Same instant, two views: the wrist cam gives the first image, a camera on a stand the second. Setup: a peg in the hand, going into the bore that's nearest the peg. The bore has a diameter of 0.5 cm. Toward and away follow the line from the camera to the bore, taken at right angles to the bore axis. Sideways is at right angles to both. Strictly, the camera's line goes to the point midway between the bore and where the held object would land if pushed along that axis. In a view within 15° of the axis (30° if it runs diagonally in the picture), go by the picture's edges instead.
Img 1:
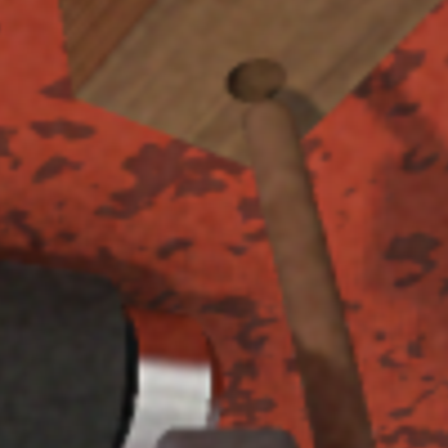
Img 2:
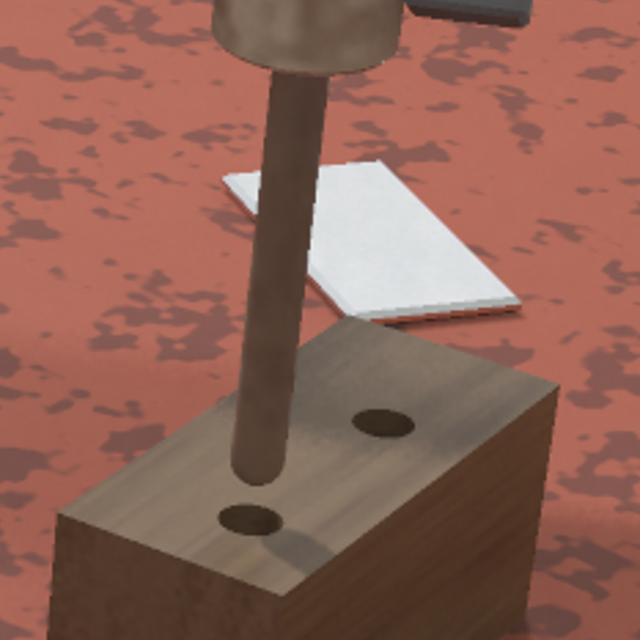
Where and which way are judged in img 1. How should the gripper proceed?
It's lined up and straight, so slide it straight in.
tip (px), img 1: (264, 106)
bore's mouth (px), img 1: (256, 81)
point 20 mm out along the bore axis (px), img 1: (304, 277)
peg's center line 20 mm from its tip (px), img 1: (314, 309)
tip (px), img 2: (254, 482)
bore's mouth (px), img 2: (250, 520)
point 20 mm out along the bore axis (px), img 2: (276, 281)
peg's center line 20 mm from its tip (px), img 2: (281, 241)
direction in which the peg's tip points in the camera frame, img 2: [-0.05, 0.85, 0.53]
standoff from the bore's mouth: 3.1 mm
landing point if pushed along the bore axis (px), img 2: (251, 518)
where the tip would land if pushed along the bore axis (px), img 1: (256, 78)
